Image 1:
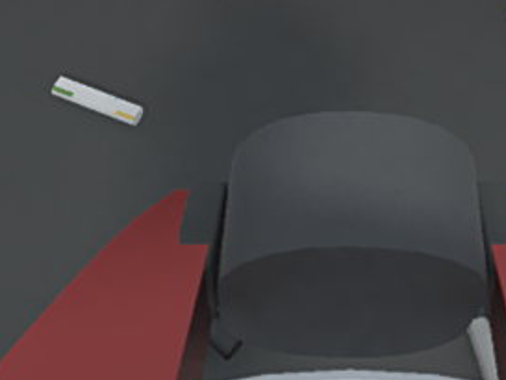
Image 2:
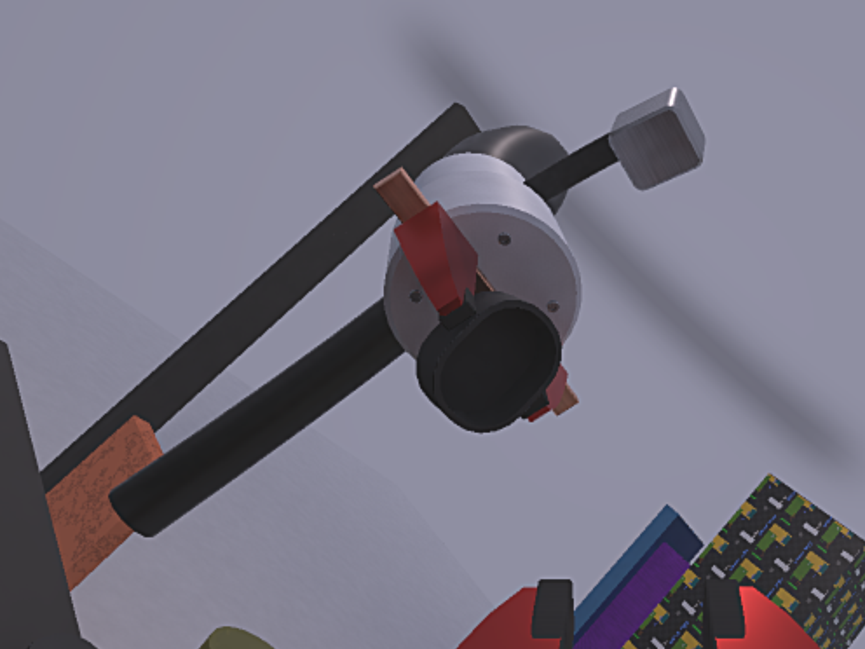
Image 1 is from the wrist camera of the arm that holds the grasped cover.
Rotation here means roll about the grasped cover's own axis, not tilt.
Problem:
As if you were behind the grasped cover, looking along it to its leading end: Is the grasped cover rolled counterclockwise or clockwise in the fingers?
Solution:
Clockwise
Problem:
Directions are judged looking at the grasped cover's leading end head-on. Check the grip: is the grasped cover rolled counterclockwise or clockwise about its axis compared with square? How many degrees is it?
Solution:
5° counterclockwise
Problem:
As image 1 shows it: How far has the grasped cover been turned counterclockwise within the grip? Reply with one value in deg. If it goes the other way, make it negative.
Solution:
-5
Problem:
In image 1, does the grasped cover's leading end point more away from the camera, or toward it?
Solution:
Away
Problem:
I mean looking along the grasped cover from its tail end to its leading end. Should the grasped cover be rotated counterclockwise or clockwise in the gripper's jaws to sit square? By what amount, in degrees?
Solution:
5° counterclockwise
